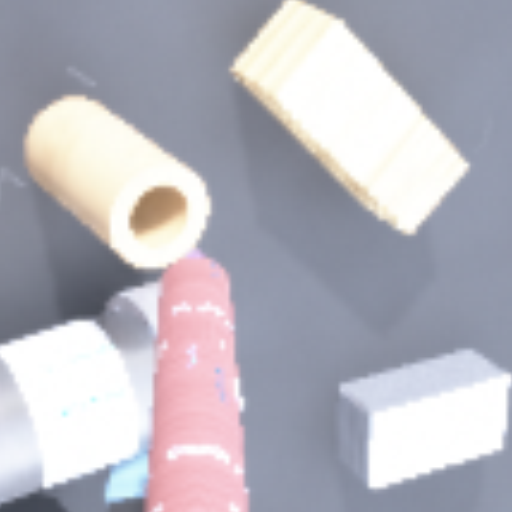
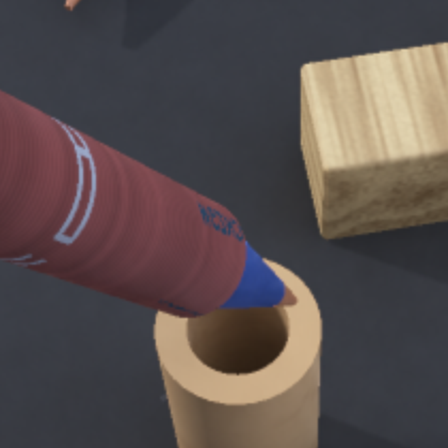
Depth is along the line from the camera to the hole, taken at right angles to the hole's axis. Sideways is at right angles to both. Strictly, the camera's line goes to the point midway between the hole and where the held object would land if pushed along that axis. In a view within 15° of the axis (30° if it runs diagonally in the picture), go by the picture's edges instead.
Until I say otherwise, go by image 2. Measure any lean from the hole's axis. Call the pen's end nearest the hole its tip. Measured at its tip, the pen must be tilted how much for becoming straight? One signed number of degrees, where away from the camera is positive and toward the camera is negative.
-17°
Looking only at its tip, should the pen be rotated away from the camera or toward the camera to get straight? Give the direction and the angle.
Toward the camera, 17°
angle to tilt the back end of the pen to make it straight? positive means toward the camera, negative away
-17°
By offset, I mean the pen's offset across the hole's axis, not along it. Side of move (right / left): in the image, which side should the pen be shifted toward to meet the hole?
Left
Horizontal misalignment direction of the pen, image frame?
right
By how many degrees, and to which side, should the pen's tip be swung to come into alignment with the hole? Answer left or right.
24 degrees, left
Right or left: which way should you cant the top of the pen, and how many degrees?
Right, 24 degrees
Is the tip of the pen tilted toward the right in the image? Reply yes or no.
yes
